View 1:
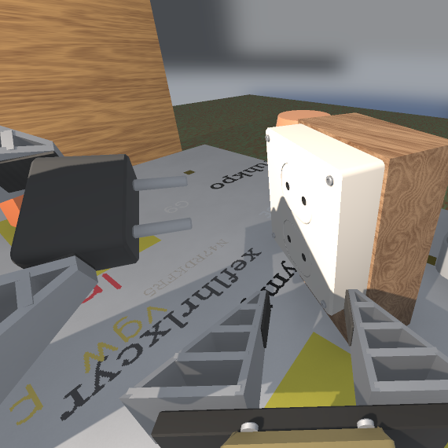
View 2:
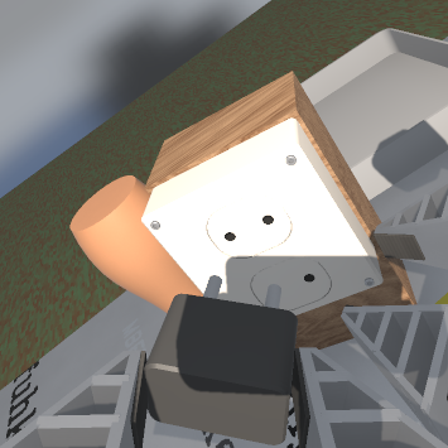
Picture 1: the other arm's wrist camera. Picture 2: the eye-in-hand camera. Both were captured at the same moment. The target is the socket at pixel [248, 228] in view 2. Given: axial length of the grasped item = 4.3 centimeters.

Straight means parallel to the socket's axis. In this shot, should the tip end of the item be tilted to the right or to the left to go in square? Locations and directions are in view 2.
It should be tilted to the left.
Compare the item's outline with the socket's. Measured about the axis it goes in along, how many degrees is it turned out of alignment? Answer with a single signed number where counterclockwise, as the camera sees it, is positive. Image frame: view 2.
-33 degrees
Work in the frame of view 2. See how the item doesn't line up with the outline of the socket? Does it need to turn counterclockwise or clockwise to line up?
counterclockwise
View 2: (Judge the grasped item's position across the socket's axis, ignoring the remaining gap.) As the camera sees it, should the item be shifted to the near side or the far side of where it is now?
the far side
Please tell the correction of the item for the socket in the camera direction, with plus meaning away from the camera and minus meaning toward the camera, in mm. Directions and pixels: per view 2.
+18.4 mm
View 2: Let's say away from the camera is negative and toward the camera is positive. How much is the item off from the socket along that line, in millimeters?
+18.4 mm
